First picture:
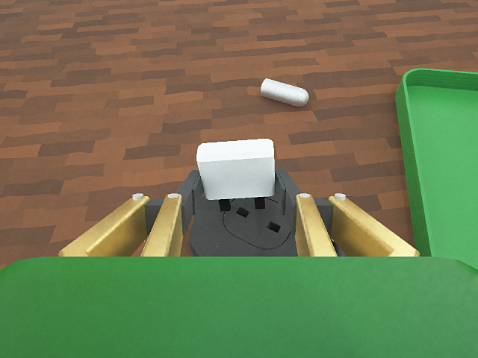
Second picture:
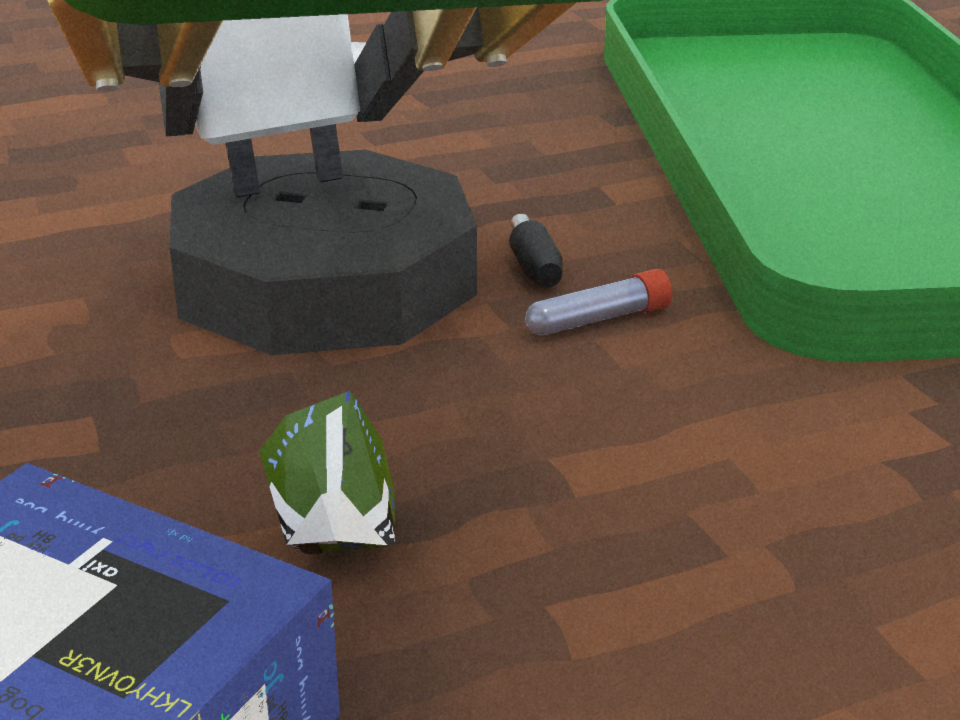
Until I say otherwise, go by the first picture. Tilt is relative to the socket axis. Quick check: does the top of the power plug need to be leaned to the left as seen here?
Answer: No.
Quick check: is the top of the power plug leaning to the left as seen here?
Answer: Yes.
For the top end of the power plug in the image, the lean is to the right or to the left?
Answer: left
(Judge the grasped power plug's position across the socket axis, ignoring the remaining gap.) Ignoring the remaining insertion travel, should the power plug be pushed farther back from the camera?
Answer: No.
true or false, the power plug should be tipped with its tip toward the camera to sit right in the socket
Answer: false
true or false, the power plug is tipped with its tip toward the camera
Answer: true
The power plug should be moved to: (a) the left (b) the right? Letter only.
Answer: b
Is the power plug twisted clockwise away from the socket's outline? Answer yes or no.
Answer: No
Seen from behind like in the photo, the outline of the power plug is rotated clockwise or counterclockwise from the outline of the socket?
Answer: counterclockwise
